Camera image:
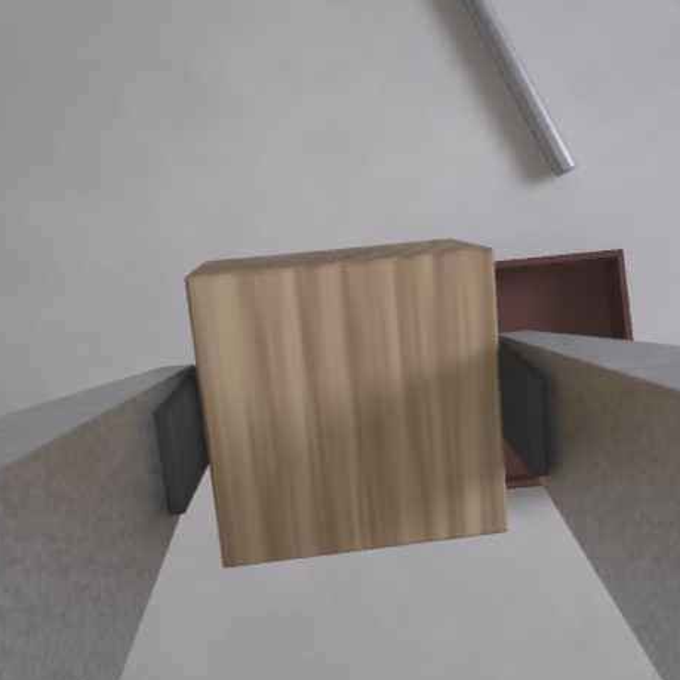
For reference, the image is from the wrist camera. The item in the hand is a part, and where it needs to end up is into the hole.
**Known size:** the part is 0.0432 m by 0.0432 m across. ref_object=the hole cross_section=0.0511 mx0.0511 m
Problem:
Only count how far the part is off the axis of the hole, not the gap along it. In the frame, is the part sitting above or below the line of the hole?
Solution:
Above
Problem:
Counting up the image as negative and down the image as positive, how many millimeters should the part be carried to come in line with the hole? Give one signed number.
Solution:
+0.8 mm
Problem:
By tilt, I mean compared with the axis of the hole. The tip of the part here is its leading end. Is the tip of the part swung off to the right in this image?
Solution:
No.
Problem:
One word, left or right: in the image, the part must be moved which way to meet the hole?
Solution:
right
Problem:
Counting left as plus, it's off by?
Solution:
43.4 mm
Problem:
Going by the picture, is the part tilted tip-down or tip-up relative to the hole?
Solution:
tip-up
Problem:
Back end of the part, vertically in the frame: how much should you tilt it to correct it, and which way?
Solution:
12.9°, up
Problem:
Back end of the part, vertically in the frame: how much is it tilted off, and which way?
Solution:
12.9°, down
